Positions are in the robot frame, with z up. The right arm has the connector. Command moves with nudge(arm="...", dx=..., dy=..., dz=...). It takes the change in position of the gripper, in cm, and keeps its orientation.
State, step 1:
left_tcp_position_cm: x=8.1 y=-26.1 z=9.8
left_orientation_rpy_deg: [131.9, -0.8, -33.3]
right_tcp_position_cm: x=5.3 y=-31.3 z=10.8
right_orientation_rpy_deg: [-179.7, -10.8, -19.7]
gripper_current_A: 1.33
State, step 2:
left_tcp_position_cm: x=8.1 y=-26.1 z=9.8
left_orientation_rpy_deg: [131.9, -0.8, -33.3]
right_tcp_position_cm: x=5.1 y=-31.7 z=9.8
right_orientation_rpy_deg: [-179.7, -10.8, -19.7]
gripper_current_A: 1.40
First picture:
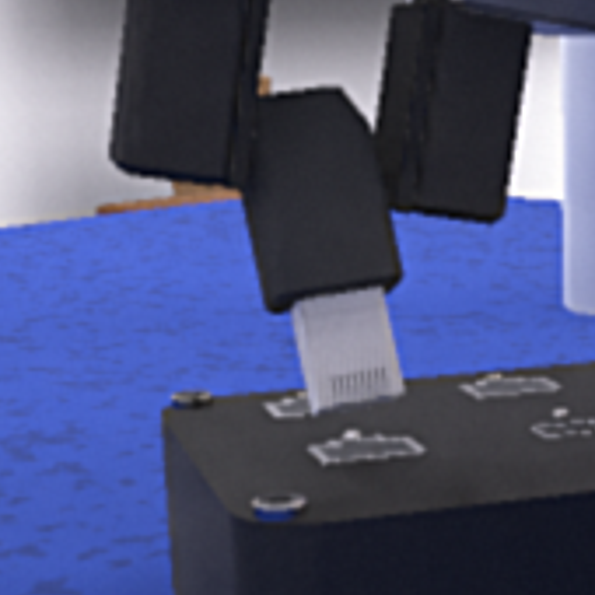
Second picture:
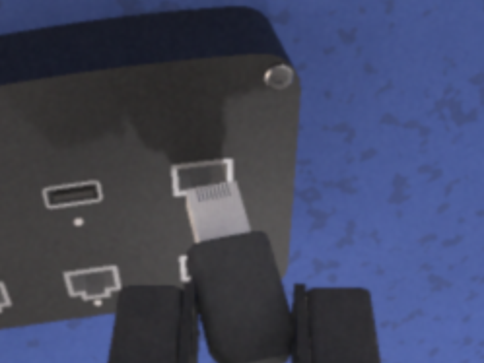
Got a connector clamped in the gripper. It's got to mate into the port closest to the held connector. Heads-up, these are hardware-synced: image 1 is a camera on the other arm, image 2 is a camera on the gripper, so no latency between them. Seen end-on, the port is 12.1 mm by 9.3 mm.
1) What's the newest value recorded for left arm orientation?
[131.9, -0.8, -33.3]

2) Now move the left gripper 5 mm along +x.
nudge(arm="left", dx=0.5, dy=0.0, dz=0.0)

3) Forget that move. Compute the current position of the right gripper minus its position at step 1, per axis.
x=-0.2 y=-0.4 z=-1.0
